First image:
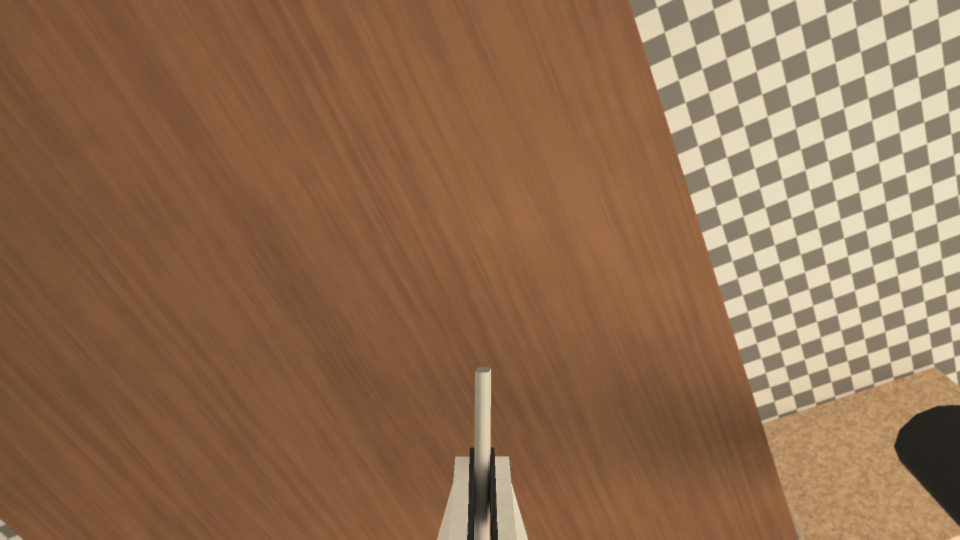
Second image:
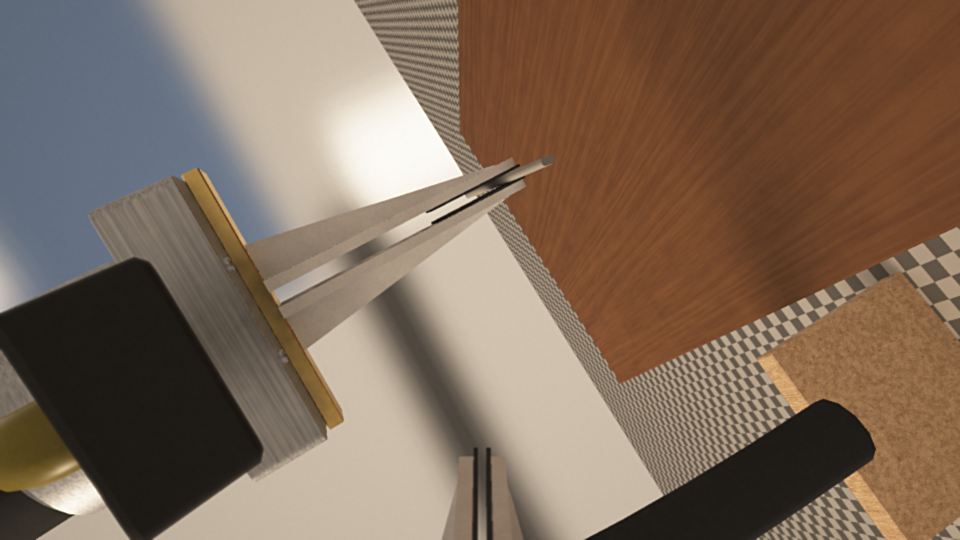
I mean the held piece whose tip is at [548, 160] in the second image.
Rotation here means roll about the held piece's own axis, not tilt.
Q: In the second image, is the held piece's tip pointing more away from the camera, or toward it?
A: Toward
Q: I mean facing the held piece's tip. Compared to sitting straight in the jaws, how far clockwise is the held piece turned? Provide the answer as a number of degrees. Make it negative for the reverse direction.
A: 7
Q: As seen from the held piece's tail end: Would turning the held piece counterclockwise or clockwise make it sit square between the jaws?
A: Clockwise
